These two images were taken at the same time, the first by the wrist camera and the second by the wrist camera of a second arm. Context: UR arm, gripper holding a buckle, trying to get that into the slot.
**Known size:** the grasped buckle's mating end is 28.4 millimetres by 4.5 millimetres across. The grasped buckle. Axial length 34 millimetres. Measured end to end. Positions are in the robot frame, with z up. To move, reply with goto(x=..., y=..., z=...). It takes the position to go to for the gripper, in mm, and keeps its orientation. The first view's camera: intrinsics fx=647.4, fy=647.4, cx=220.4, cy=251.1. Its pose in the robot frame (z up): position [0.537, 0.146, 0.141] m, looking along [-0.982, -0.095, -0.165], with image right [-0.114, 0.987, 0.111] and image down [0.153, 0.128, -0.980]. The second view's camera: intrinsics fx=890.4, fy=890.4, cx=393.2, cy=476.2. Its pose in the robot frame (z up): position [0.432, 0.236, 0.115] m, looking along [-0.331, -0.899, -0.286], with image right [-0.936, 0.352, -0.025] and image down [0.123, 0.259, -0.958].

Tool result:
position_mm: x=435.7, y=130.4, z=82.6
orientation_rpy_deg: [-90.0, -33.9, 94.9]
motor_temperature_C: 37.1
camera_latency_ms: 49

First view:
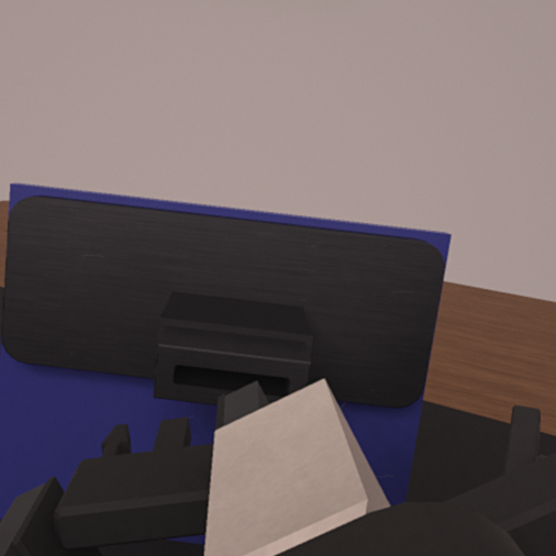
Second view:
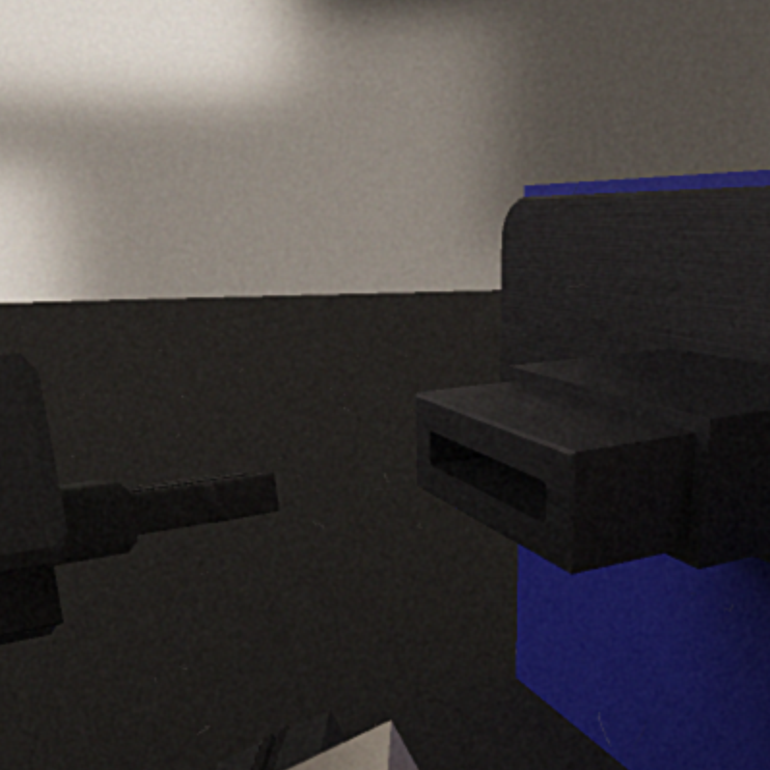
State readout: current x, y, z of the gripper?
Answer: x=435.7, y=130.4, z=82.6
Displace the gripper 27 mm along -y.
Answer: goto(x=435.7, y=103.4, z=82.6)
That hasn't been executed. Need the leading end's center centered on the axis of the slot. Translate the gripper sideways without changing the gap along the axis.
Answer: goto(x=434.9, y=141.1, z=83.6)
